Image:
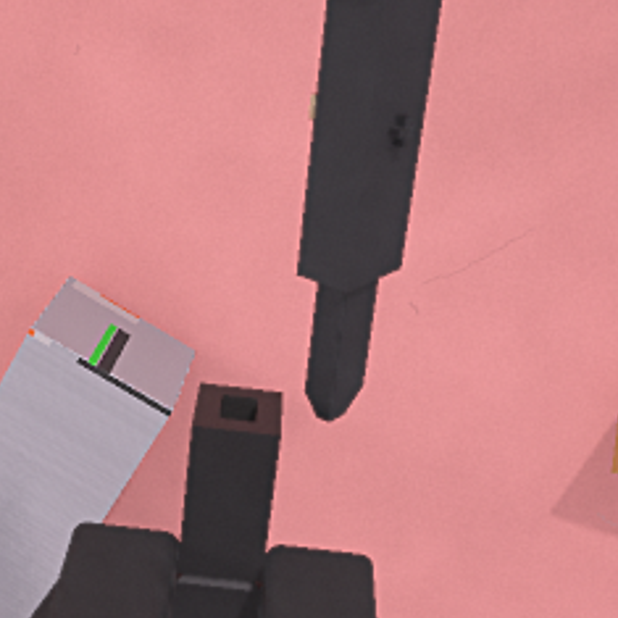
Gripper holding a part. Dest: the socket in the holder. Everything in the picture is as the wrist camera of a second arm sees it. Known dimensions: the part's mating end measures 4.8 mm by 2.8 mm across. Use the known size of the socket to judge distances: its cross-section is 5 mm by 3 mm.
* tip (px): [330, 415]
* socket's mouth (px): [238, 408]
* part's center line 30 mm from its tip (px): [380, 34]
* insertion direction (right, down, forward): [-0.10, 0.90, 0.42]
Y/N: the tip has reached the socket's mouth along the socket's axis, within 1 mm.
yes
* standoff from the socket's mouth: 0.0002 m
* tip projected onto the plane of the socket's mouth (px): [330, 418]
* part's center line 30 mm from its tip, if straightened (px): [388, 31]
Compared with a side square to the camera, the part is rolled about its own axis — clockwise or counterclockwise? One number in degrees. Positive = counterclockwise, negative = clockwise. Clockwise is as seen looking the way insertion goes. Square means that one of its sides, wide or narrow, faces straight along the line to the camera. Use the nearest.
-31
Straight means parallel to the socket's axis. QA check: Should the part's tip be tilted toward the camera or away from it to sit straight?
The tip should be tilted 4° toward the camera.
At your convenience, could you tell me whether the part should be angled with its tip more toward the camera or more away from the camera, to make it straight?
Toward
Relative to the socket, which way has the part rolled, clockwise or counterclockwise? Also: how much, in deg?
clockwise, 35°
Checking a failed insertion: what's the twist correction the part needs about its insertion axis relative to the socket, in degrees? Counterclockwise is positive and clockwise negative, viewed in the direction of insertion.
35°
